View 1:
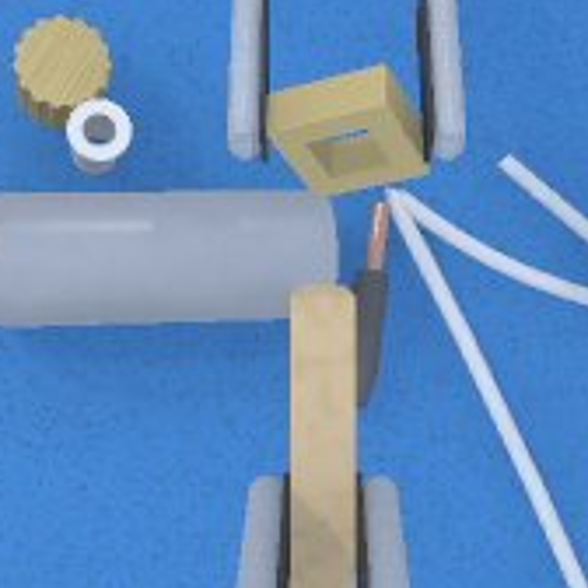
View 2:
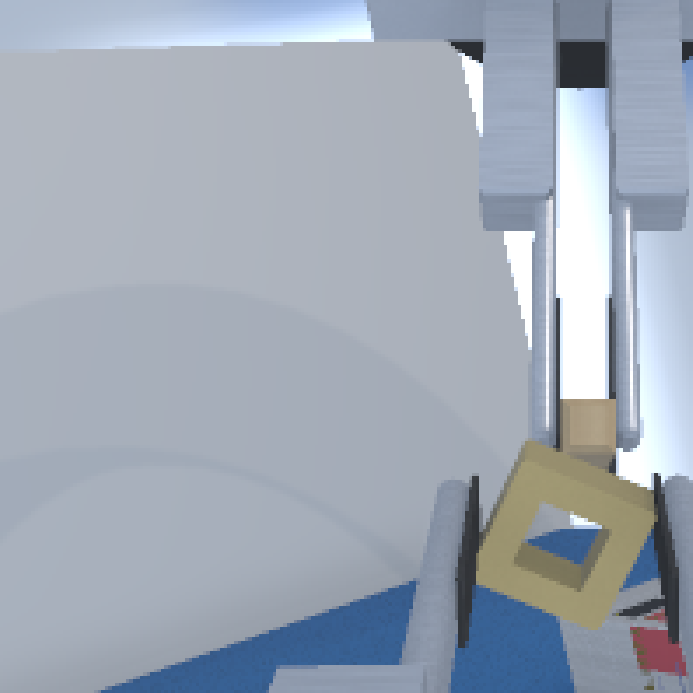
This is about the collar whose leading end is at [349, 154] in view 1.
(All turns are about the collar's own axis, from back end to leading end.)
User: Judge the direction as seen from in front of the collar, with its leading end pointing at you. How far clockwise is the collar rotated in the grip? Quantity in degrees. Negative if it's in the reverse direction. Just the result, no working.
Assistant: -25
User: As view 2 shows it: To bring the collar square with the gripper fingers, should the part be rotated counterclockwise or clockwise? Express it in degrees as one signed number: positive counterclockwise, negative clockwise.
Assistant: 25
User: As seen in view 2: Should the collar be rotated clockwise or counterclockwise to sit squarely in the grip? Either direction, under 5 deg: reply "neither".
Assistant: Counterclockwise
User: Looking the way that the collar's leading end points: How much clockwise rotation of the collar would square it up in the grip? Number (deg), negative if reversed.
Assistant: -25
